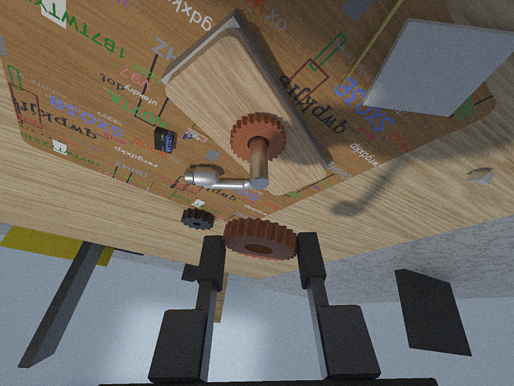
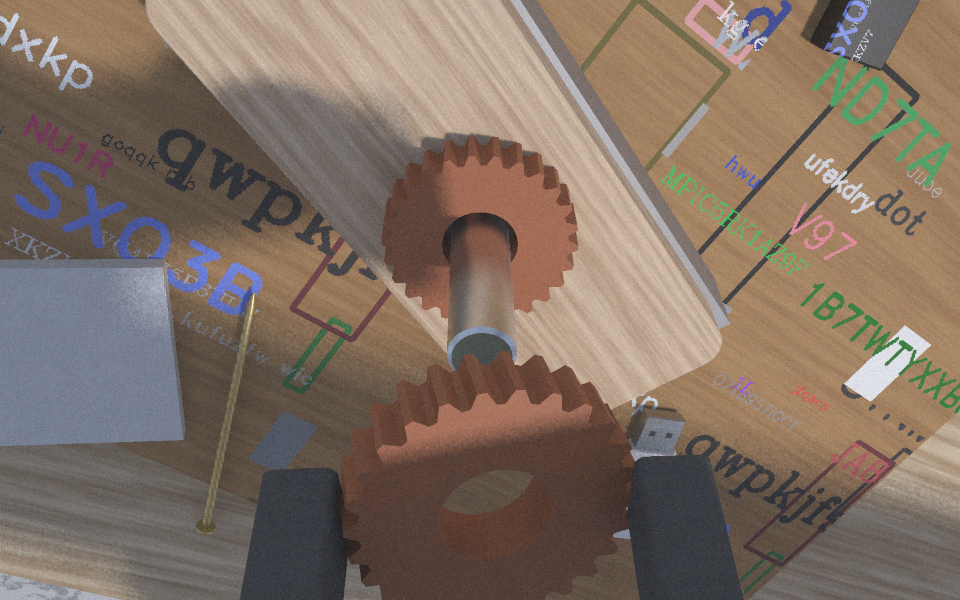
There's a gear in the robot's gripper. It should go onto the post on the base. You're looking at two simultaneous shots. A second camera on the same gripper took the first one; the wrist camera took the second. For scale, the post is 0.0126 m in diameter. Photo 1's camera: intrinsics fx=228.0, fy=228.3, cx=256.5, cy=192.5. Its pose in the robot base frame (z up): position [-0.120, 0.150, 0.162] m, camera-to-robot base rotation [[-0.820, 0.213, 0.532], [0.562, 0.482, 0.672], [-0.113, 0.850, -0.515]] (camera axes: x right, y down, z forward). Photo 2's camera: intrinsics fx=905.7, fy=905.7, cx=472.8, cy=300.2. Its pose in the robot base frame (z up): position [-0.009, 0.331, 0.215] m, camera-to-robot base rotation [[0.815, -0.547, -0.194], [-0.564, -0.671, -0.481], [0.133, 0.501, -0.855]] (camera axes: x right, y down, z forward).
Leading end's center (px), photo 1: (261, 233)
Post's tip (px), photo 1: (259, 184)
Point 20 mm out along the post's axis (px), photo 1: (260, 211)
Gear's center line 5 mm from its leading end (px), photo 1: (259, 241)
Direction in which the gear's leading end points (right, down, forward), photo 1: [0.18, -0.85, 0.50]
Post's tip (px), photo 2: (481, 357)
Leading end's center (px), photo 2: (482, 472)
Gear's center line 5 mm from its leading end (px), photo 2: (489, 495)
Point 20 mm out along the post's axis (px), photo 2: (483, 436)
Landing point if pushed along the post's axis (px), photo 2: (480, 337)
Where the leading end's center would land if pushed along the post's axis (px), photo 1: (259, 188)

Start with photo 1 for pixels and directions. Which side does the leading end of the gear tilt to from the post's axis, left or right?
Right

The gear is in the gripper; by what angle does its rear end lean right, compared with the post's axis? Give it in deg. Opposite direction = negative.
-11

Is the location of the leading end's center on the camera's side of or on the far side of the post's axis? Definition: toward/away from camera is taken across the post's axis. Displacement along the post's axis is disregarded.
Far side

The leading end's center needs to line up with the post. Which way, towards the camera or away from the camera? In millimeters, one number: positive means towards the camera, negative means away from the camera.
4.6

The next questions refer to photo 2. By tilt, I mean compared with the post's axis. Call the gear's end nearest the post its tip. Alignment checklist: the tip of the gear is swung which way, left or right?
left

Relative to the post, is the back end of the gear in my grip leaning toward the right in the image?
Yes

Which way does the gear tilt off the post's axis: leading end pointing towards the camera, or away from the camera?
Away
